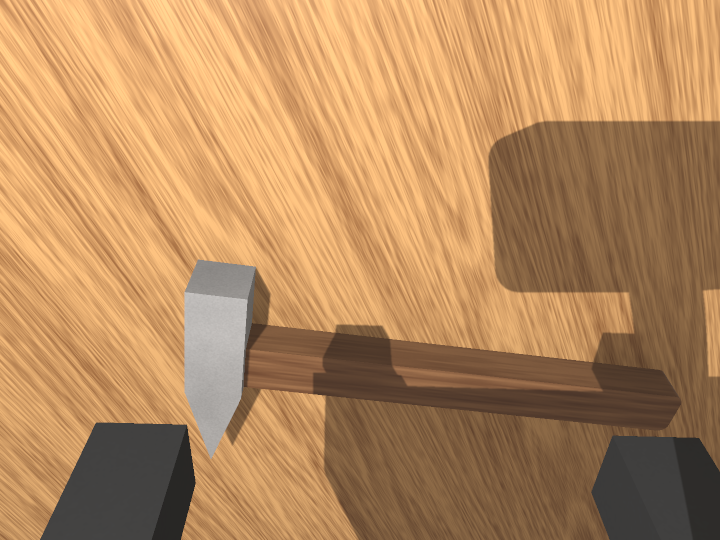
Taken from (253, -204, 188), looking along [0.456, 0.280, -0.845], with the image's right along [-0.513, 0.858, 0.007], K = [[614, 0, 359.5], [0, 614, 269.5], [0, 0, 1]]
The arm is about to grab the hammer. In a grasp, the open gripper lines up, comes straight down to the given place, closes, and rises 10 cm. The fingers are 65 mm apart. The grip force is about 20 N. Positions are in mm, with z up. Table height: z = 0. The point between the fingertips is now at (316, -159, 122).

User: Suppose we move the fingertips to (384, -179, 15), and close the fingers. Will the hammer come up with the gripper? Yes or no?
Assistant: Yes

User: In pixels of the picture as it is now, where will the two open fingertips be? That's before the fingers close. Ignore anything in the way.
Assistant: (128, 305) and (317, 311)

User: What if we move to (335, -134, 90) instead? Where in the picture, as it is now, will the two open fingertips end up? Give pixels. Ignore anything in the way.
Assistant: (292, 429) and (576, 436)
